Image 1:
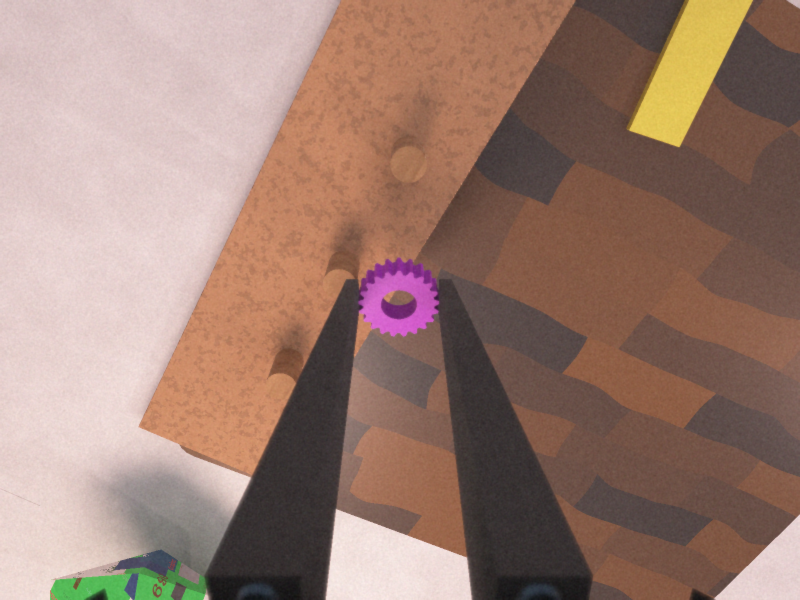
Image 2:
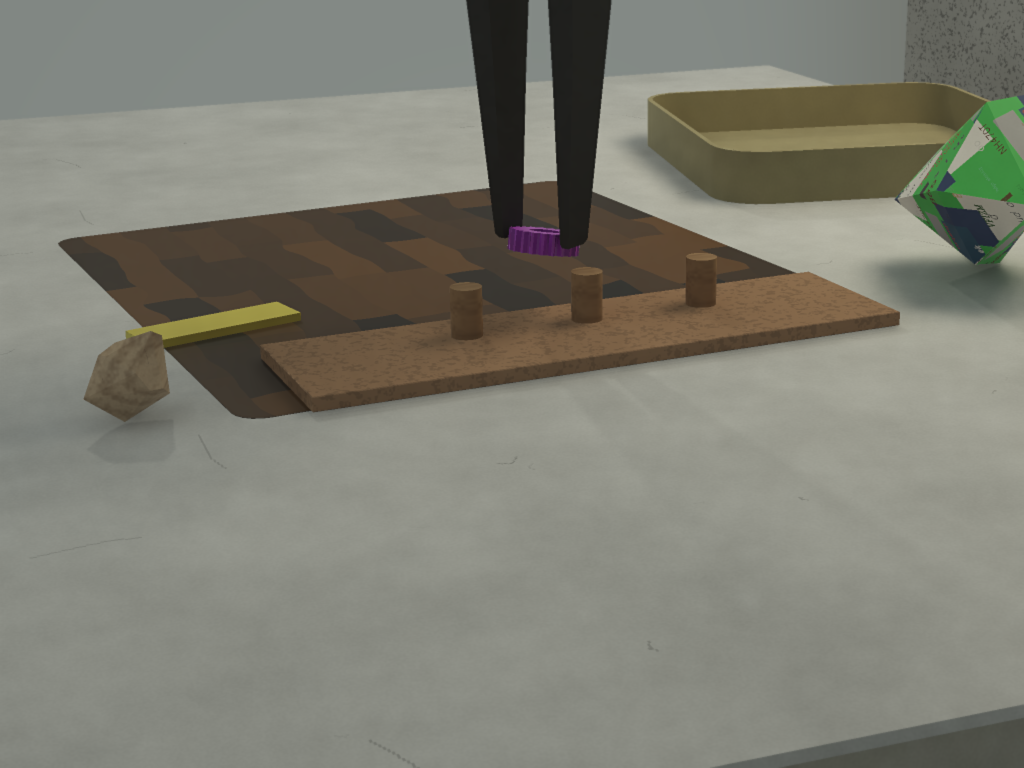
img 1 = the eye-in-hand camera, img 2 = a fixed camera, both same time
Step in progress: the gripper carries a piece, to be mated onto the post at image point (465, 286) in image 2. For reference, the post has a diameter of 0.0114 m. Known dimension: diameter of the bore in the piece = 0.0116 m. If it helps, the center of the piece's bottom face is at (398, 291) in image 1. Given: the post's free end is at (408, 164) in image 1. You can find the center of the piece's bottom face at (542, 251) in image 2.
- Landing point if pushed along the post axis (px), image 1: (398, 286)

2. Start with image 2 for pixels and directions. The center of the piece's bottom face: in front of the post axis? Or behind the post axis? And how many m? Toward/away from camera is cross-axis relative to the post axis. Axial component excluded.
Behind, 0.030 m

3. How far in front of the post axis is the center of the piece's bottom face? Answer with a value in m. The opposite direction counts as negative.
-0.030
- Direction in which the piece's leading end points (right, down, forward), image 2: [-0.09, 0.98, 0.17]

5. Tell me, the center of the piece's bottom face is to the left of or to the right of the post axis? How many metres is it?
Right, 0.028 m

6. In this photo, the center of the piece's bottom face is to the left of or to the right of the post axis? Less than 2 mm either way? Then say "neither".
Right
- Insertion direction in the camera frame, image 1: [0.00, -0.41, 0.91]
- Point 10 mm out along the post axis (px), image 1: (409, 172)

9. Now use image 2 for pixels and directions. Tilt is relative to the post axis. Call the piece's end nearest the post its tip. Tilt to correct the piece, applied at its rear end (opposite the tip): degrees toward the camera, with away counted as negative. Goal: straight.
8.7°
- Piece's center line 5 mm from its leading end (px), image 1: (398, 299)
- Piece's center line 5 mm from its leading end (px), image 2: (544, 238)

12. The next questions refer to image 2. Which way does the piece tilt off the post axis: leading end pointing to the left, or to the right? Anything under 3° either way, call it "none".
Left
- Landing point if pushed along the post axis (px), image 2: (543, 262)
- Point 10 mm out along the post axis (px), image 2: (465, 258)

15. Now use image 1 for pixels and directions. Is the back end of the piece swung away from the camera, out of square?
Yes

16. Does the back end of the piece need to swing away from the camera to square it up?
No
